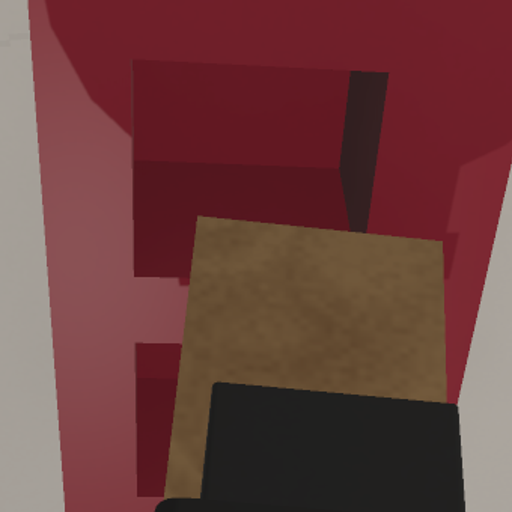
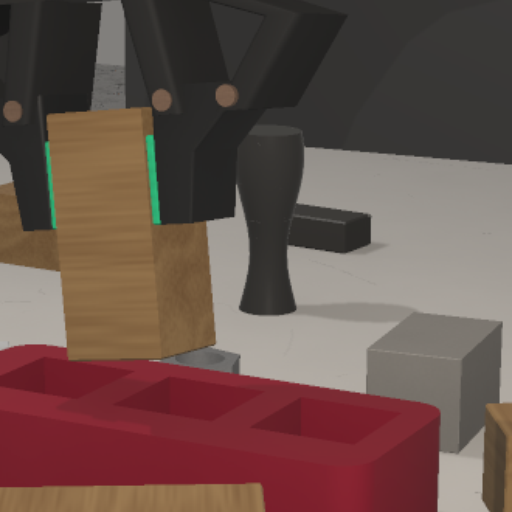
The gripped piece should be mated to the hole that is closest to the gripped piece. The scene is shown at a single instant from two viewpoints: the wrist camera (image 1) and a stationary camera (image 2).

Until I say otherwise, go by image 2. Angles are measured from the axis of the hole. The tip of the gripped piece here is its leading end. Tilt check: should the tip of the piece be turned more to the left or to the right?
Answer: left
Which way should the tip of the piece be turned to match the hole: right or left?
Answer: Left
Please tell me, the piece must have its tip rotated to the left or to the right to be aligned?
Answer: To the left.
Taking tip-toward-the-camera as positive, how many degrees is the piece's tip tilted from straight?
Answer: 9.8 degrees
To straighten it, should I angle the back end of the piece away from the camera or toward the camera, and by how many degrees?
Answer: Toward the camera, 9.8 degrees
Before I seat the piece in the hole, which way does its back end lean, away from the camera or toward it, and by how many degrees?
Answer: Away from the camera, by 9.8 degrees.
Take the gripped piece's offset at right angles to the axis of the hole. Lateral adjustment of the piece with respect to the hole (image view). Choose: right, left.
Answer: Right
